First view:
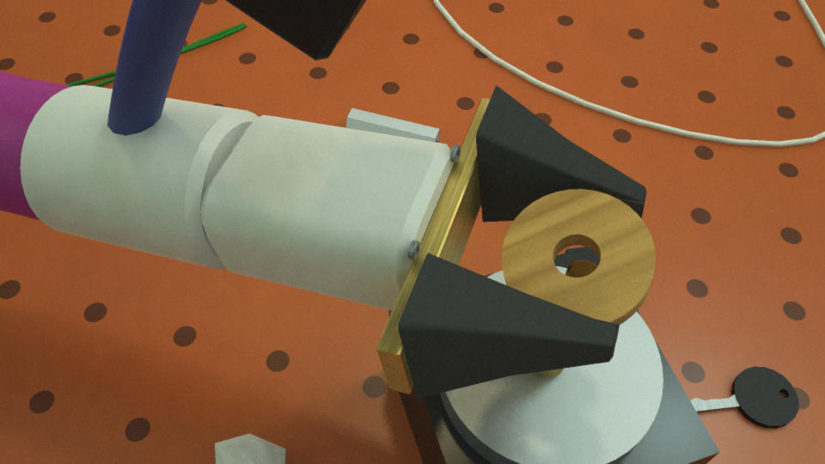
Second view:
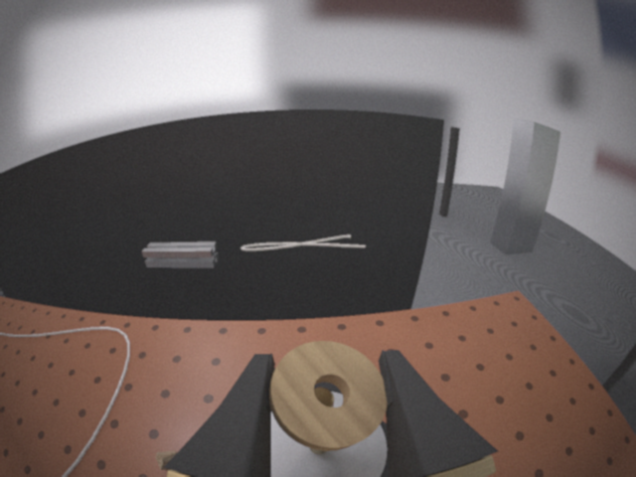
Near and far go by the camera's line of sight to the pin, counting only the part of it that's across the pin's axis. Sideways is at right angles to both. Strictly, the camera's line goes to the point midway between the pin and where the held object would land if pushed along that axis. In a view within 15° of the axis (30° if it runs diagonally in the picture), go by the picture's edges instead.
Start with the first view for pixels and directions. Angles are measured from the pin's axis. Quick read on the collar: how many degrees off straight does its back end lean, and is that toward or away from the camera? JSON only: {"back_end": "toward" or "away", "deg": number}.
{"back_end": "toward", "deg": 14.7}
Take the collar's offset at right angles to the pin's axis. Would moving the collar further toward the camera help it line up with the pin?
No
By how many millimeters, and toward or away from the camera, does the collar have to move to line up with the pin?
2 mm away from the camera.
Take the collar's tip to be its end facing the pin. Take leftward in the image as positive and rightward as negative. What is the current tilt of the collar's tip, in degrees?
-7.9°
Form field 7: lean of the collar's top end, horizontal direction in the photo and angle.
Left, 7.9°
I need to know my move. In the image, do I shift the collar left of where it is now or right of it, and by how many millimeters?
Right of it, 3 mm
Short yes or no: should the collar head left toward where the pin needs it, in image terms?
No
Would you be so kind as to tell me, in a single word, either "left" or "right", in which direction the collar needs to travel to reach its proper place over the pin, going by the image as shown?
right
